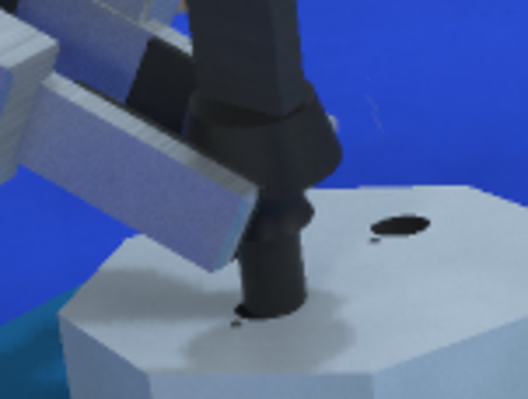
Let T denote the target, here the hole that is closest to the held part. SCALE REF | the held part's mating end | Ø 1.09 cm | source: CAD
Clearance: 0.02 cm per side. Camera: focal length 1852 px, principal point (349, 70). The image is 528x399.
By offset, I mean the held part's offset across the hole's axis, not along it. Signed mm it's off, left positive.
-1.5 mm
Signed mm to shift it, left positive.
1.5 mm
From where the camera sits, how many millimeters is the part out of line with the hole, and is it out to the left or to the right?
1.5 mm, to the right
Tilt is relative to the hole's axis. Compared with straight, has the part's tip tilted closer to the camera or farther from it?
Farther from the camera.
